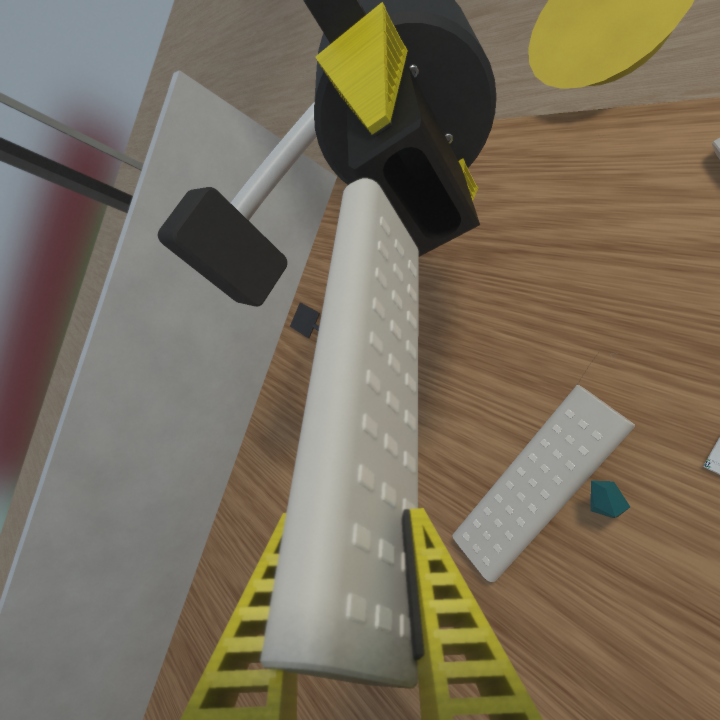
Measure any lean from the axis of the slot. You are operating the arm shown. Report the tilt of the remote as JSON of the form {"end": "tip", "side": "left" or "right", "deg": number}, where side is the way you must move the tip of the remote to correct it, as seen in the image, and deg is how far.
{"end": "tip", "side": "left", "deg": 6}
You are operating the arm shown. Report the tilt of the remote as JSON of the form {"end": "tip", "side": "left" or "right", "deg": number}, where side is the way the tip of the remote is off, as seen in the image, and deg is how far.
{"end": "tip", "side": "right", "deg": 6}
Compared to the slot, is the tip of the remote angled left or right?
Right.
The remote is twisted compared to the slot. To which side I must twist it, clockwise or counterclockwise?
Counterclockwise
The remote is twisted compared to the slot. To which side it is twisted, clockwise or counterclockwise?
Clockwise
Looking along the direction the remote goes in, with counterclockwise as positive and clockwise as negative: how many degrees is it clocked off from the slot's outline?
-3°
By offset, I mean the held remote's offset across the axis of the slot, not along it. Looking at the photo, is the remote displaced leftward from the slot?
Yes
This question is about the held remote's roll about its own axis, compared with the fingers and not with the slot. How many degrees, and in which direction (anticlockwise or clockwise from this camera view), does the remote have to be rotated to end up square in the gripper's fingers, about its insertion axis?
31°, clockwise
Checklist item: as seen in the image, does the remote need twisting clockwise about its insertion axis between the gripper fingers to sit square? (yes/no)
Yes
